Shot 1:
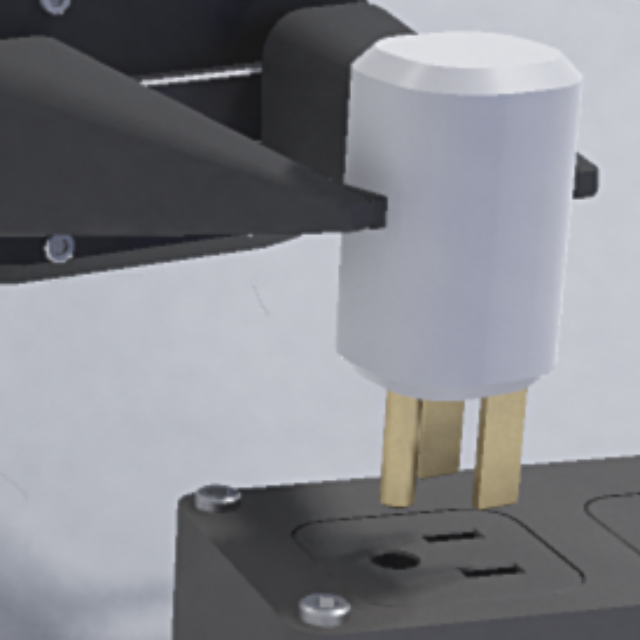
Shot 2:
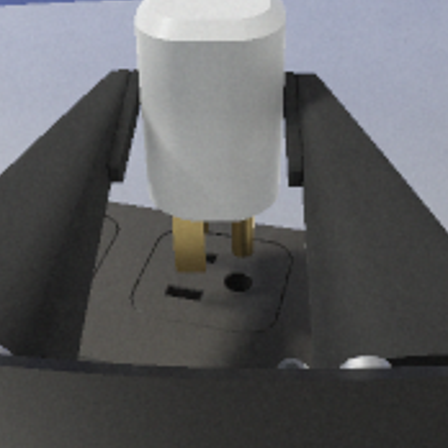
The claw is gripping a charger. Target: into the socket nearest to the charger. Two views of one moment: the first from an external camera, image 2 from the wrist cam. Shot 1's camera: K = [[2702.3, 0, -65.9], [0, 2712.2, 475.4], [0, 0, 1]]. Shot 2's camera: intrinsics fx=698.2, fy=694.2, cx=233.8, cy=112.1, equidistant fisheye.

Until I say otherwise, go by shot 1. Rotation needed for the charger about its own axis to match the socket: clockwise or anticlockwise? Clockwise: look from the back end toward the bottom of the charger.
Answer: clockwise
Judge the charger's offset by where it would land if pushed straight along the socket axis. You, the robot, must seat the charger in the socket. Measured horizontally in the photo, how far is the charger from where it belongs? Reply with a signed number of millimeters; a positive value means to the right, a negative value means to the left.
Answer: -0.9 mm
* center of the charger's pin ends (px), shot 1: [433, 496]
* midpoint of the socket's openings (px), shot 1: [435, 555]
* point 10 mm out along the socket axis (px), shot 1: [441, 485]
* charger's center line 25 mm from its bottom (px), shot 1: [447, 315]
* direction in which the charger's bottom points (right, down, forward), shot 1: [-0.01, 0.94, 0.35]
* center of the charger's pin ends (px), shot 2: [216, 251]
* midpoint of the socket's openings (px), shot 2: [213, 277]
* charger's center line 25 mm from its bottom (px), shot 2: [213, 159]
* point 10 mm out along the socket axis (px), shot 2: [212, 245]
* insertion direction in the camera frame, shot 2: [0.00, 0.86, 0.51]
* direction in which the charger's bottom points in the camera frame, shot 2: [0.00, 0.86, 0.51]
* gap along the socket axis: 8.4 mm
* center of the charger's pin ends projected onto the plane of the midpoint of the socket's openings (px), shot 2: [216, 278]
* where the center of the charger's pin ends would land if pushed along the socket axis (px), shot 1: [428, 555]
